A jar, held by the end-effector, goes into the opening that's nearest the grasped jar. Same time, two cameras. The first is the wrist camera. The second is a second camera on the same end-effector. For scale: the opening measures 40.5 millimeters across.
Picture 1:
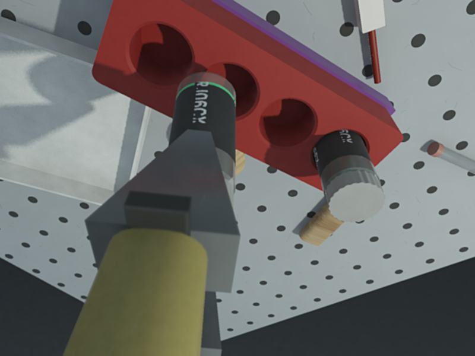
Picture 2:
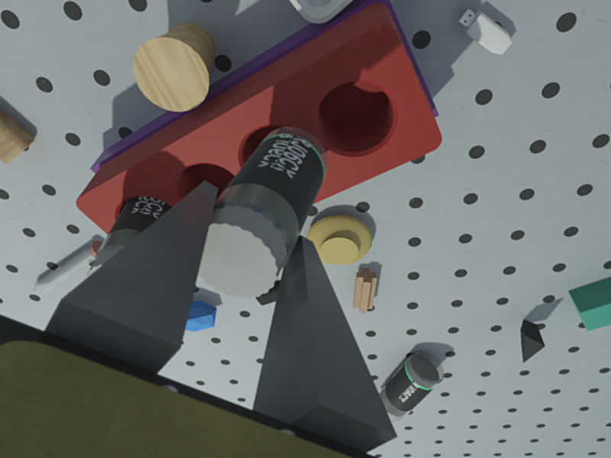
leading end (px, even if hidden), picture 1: (206, 94)
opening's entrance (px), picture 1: (227, 93)
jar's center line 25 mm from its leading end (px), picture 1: (204, 121)
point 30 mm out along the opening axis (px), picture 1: (225, 115)
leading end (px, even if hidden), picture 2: (294, 158)
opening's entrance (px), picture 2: (277, 159)
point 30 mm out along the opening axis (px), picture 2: (271, 190)
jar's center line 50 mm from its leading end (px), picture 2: (264, 208)
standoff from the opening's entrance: 13 mm
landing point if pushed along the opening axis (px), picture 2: (296, 146)
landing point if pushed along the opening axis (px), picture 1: (208, 86)

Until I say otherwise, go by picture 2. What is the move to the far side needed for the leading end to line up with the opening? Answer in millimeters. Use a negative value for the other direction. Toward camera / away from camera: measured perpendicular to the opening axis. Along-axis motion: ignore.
10

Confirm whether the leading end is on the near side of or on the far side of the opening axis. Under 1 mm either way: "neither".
near side

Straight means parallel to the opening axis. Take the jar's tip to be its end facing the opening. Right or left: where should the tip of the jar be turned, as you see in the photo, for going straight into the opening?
left

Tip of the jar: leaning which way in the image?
Right

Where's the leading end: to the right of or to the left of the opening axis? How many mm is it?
right, 9 mm

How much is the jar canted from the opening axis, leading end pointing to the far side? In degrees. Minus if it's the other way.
2.8

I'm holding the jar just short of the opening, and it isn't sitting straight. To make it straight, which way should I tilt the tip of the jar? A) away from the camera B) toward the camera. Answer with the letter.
B

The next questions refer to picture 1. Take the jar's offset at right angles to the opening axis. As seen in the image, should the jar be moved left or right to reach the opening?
Right

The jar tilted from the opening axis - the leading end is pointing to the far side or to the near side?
near side

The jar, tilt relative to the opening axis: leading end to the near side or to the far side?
near side
